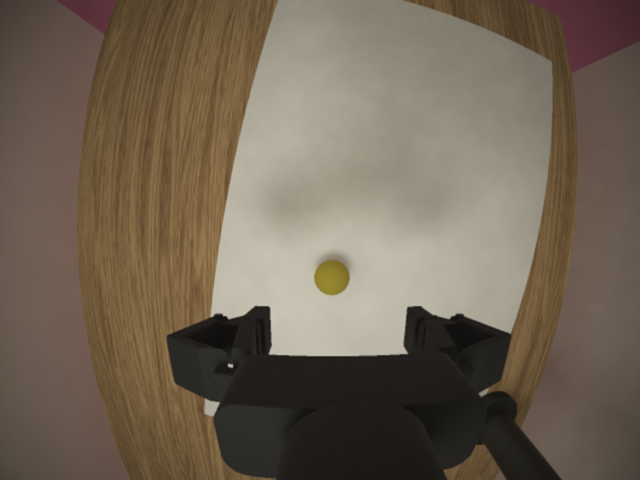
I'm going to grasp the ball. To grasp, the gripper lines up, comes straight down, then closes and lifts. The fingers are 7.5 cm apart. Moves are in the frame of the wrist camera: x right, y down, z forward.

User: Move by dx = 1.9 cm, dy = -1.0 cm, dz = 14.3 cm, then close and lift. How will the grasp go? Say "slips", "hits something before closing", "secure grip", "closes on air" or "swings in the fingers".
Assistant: secure grip

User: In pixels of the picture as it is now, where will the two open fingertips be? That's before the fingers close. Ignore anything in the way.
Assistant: (312, 277) and (385, 278)

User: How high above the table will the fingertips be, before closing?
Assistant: 2.2 cm

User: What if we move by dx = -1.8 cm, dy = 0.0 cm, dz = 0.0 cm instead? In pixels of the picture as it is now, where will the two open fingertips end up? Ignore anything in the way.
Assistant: (240, 325) and (374, 328)

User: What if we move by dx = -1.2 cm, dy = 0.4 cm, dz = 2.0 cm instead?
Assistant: (256, 323) and (376, 325)

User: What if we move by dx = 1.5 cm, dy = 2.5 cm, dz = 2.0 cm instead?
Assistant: (301, 355) and (416, 352)

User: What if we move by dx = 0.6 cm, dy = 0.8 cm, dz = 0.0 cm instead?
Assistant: (281, 340) and (413, 339)
